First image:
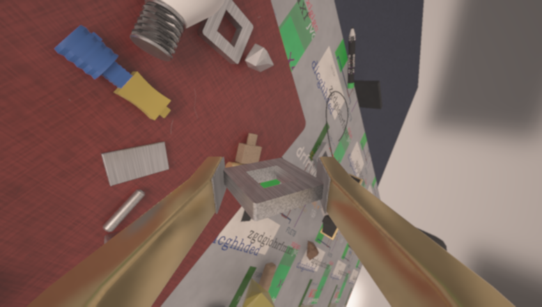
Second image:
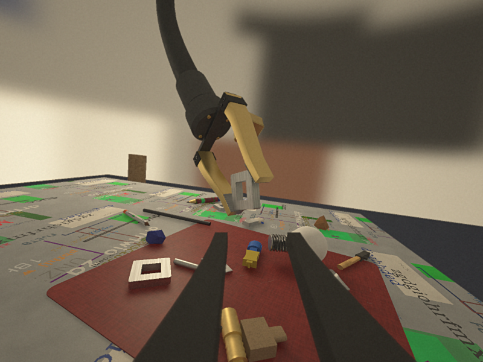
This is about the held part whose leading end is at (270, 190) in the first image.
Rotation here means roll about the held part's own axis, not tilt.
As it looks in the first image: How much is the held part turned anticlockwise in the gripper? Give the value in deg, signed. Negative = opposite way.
31

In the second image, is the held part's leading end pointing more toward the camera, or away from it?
Toward
